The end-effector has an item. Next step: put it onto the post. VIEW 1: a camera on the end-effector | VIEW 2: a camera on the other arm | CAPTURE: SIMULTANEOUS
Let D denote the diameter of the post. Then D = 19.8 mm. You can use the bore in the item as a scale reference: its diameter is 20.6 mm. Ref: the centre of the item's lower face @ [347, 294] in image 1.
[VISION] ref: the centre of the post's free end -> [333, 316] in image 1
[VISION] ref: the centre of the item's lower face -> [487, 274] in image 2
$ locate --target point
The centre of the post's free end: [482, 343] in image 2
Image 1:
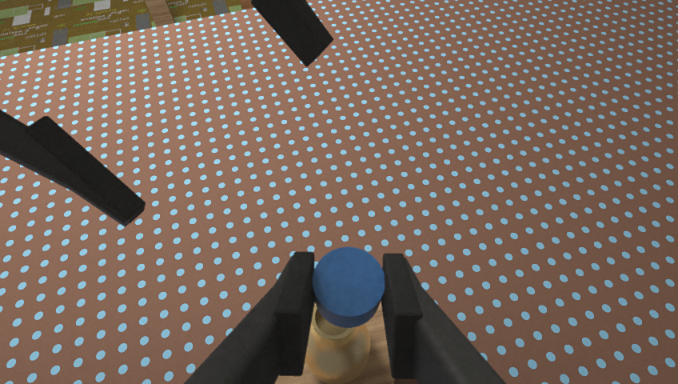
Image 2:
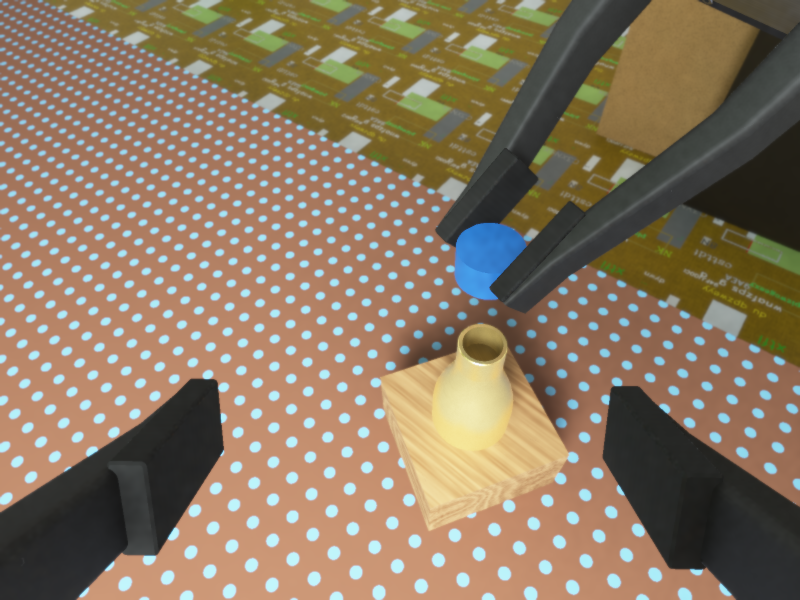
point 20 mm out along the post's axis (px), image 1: [332, 301]
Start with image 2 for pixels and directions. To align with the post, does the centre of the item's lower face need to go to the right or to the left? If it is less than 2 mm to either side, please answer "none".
right
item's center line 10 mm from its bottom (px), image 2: [490, 254]
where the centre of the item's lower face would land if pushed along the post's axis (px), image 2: [478, 330]
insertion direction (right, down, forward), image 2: [0.03, 0.60, 0.80]
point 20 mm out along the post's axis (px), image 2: [488, 314]
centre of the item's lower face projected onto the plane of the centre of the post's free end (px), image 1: [347, 322]
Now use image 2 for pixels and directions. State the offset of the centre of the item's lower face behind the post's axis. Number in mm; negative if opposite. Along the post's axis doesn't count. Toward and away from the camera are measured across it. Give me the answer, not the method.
5.9
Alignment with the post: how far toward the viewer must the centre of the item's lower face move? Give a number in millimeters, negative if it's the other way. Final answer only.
5.9
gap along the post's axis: 35.6 mm
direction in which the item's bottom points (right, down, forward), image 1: [-0.02, 0.56, 0.83]
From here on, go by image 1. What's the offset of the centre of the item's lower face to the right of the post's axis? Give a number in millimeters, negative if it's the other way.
5.8
